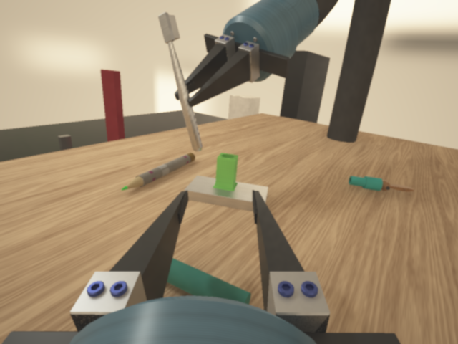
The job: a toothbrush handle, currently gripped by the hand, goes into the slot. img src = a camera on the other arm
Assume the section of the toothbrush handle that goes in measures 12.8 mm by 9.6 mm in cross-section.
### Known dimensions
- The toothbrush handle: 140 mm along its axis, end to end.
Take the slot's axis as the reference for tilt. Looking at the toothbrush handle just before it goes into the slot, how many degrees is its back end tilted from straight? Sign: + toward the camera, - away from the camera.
-5°
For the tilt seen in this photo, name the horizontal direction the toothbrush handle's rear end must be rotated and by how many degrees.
Right, 17°
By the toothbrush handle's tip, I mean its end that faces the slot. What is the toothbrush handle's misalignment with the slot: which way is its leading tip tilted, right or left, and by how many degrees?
Right, 17 degrees
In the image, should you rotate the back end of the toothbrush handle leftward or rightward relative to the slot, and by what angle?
Rightward, 17°
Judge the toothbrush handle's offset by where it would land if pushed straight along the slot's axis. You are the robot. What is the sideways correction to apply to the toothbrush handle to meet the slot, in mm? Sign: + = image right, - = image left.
+33.7 mm
